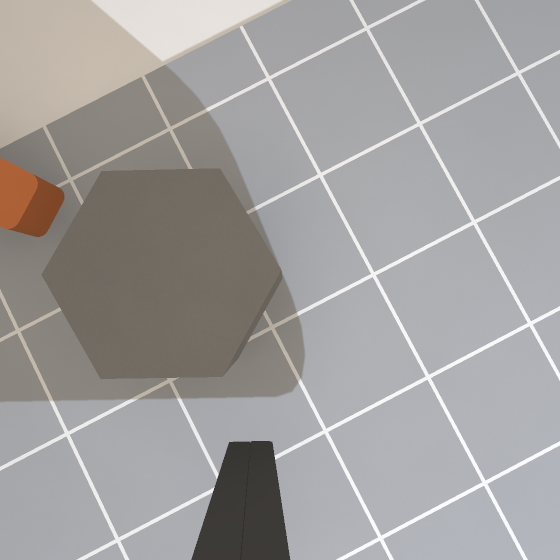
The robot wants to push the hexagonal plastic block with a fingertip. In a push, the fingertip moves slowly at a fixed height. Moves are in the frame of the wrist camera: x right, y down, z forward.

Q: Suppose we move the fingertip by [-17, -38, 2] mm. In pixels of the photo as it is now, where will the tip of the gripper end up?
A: [199, 324]

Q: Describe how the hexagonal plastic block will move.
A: It slides along with almost no turn.
